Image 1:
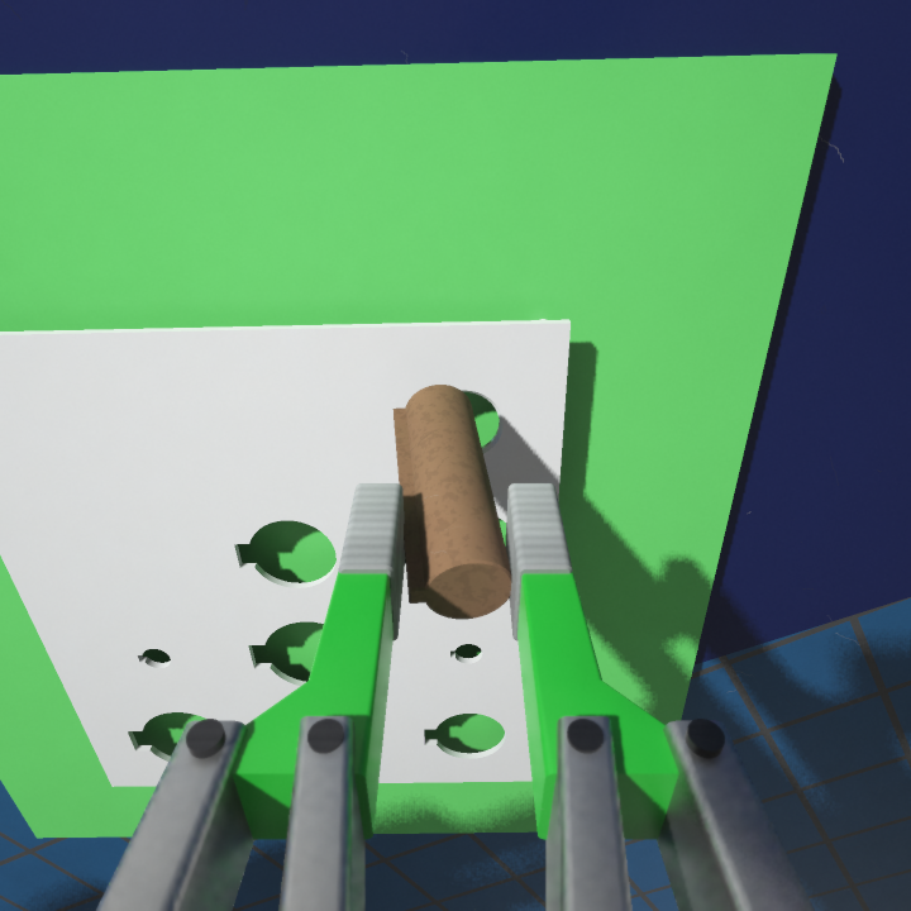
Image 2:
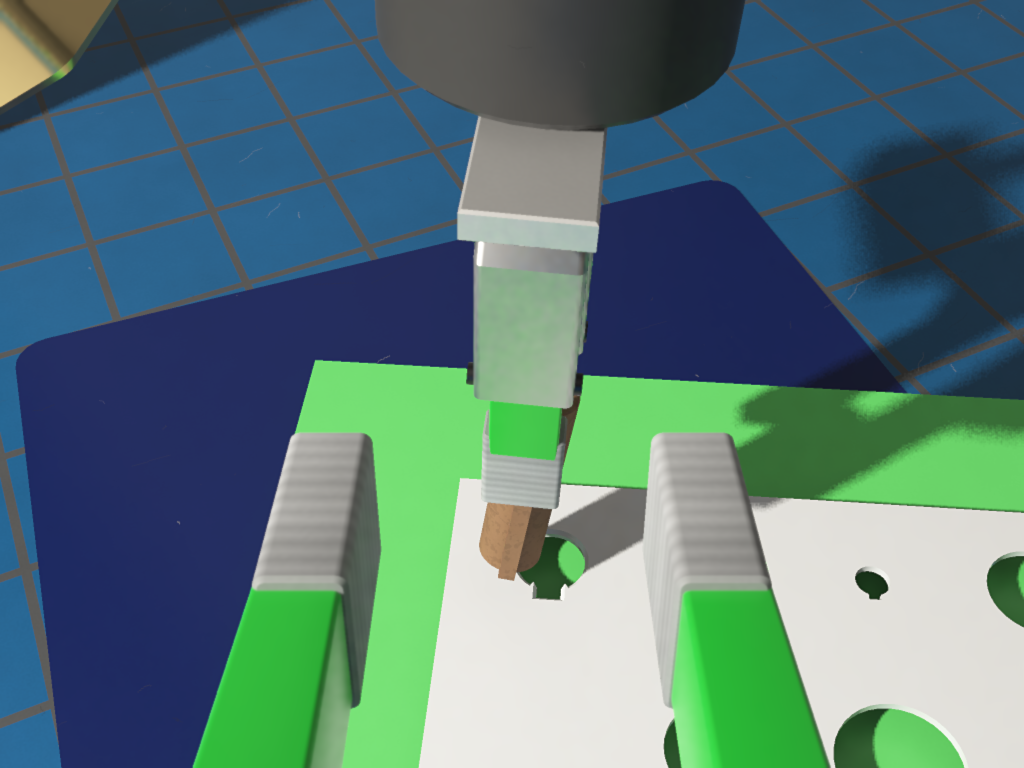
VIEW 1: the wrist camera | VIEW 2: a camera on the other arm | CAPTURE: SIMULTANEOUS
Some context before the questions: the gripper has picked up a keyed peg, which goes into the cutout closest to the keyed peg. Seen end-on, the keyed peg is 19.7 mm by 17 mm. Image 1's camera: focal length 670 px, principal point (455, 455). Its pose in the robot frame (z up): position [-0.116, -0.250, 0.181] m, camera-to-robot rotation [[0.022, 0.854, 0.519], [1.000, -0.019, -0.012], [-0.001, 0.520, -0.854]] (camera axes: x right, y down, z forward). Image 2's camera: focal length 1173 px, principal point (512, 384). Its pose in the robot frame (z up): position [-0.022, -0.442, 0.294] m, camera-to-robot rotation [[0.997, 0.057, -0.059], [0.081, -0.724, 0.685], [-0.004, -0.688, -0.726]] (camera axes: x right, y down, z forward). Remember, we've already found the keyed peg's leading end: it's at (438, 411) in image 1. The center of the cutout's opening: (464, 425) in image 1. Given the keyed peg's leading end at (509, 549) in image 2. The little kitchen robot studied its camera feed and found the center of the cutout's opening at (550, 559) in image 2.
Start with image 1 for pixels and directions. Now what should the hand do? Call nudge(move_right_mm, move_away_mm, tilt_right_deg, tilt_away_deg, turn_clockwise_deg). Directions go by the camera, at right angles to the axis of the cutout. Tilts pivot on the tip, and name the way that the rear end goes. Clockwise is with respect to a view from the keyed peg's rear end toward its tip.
nudge(6.9, 10.9, -7, -8, -1)
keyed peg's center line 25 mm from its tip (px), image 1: (449, 477)
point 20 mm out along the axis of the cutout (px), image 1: (465, 464)
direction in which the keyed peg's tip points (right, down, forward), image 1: [-0.12, -0.64, 0.76]
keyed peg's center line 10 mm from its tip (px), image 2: (515, 524)
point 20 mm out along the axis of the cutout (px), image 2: (552, 516)
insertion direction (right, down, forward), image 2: [0.00, 0.69, 0.73]
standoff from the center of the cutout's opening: 12.9 mm
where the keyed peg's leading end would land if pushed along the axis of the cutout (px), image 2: (509, 576)
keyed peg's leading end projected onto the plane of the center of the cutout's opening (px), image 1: (439, 389)
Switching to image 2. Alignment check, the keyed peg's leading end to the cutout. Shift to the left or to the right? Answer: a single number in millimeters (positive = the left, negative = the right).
-11.5
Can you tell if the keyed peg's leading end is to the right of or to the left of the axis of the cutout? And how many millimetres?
11.5 mm left
